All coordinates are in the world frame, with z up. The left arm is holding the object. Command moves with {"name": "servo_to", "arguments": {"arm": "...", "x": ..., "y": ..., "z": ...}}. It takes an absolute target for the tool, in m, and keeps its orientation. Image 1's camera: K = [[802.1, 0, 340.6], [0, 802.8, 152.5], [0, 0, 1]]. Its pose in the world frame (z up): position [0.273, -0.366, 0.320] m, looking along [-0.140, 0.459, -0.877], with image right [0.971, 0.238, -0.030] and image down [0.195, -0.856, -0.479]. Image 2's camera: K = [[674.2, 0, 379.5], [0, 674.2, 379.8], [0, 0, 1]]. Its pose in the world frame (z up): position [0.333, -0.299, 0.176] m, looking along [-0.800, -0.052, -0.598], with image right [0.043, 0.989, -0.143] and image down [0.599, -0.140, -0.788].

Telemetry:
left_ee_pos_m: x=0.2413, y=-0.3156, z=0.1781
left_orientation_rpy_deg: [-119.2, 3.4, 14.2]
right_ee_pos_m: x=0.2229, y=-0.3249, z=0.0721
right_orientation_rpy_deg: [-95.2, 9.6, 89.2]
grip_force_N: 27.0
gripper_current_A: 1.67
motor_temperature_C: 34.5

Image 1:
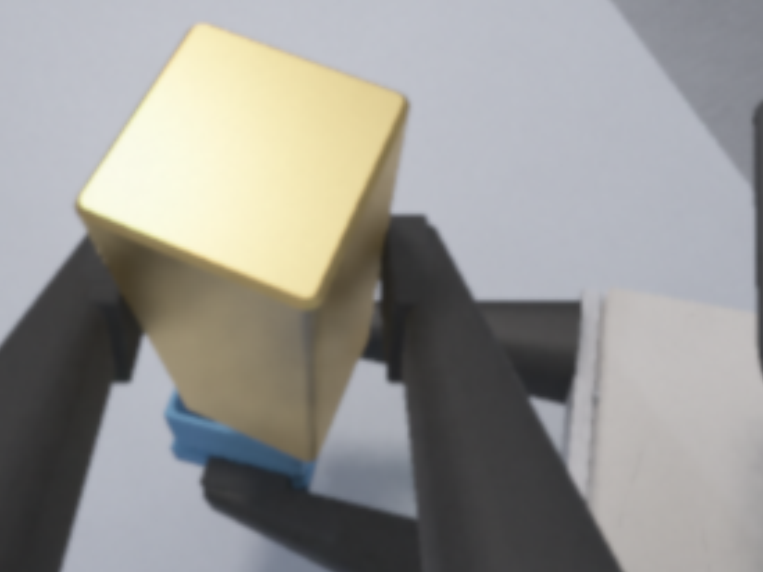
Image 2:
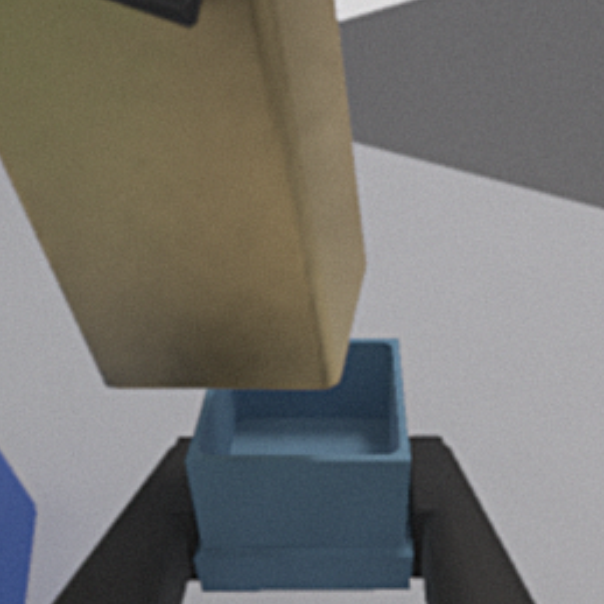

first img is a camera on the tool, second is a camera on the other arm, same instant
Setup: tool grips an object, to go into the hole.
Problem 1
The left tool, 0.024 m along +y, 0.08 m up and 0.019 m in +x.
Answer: {"name": "servo_to", "arguments": {"arm": "left", "x": 0.2603, "y": -0.2916, "z": 0.2581}}
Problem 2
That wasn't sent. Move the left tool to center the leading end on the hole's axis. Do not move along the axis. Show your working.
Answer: Now at x=0.2413, y=-0.3156, z=0.1781
Move by x=-0.0104, y=0.0075, z=-0.0013
x: 0.2413 - 0.0104 = 0.2309
y: -0.3156 + 0.0075 = -0.3081
z: 0.1781 - 0.0013 = 0.1768
=> {"name": "servo_to", "arguments": {"arm": "left", "x": 0.2309, "y": -0.3081, "z": 0.1768}}
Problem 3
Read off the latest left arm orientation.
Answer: [-119.2, 3.4, 14.2]
